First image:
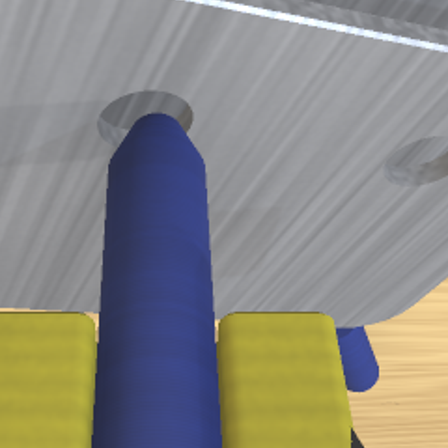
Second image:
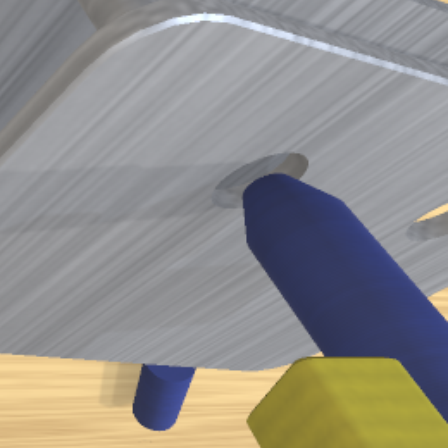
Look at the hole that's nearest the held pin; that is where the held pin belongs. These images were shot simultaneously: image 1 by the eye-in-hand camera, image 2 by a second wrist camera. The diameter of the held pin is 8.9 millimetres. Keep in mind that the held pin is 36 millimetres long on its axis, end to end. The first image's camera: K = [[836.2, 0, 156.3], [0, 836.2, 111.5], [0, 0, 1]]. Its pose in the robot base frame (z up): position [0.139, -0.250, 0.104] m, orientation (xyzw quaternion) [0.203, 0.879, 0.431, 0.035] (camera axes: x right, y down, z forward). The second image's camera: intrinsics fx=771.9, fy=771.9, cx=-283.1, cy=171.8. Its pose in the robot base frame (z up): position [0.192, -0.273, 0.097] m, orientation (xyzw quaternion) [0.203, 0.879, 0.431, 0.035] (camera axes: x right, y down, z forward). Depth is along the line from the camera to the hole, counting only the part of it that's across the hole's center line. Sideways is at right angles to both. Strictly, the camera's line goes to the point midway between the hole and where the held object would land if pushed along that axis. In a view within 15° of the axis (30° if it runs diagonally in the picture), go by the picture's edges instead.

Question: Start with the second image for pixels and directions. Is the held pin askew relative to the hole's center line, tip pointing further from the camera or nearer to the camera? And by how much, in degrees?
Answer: further, 11°
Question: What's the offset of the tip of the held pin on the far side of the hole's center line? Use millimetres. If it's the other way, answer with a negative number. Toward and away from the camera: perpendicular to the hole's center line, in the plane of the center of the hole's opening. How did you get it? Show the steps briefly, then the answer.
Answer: The second image: tip at (267, 190), hole at (259, 181)
The first image: tip at (156, 131), hole at (145, 122)
Let g be the gap along the axis, d the offset away from the second image's camera, and s the offset to the right in the second image
s ≈ 0.2 mm
In the second image it looks 1.1 mm out along the axis: 0.9 g + 0.44 d = 1.1
In the first image it looks 1.0 mm across the axis (right is positive): 0.65 d + 0.76 s = 1.0
Solving: g = 0.6 mm, d = 1.3 mm
=> 1.3
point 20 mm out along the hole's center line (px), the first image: (171, 315)
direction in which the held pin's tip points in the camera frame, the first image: [0.00, -0.67, 0.75]
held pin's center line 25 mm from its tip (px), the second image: (433, 404)
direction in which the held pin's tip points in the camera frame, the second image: [0.00, -0.67, 0.75]
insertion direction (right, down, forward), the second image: [-0.11, -0.77, 0.63]
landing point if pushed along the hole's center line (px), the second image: (264, 185)
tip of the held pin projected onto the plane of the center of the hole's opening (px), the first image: (156, 126)
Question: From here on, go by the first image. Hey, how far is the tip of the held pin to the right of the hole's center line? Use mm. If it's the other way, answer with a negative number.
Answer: 1.0
